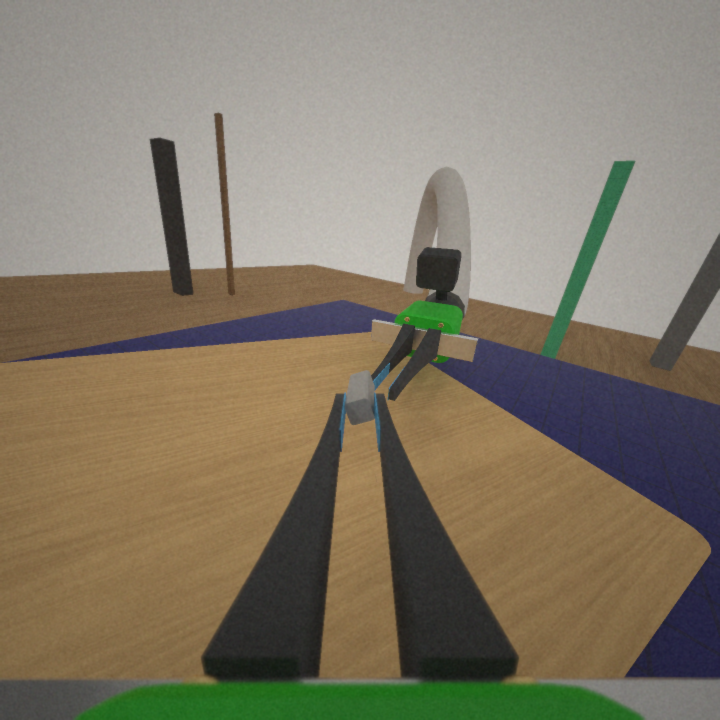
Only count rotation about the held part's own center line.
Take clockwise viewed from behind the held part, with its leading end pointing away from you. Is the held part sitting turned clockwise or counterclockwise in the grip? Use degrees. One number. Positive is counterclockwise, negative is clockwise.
+19
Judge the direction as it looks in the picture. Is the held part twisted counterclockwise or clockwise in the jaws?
Counterclockwise
